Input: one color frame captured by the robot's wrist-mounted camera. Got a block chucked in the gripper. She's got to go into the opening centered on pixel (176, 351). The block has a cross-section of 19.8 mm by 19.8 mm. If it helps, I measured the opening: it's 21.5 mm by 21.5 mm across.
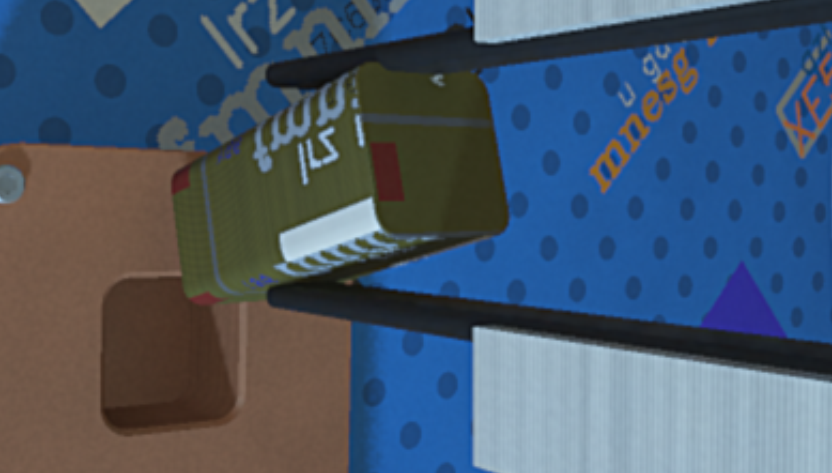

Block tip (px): (237, 234)
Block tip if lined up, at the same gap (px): (190, 355)
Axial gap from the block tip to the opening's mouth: 4.5 mm
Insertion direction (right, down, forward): [-0.55, -0.03, 0.83]
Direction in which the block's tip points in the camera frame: [-0.56, 0.22, 0.80]
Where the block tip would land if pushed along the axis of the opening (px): (222, 233)
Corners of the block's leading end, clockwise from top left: (167, 166), (285, 168), (303, 298), (184, 306)
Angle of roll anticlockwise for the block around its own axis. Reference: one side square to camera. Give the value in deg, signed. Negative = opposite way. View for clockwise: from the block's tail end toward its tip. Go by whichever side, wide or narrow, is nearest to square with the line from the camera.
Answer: -18
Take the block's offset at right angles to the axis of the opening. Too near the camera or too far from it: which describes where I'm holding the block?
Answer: Too far from it.
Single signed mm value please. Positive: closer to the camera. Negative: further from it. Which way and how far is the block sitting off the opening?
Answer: -4.0
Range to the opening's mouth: 15.8 cm
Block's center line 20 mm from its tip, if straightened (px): (314, 239)
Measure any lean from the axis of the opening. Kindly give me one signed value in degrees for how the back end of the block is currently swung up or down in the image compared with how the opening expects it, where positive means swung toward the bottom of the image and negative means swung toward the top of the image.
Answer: -14°
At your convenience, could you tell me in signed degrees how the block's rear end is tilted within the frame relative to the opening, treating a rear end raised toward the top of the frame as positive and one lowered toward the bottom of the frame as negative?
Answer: +14°
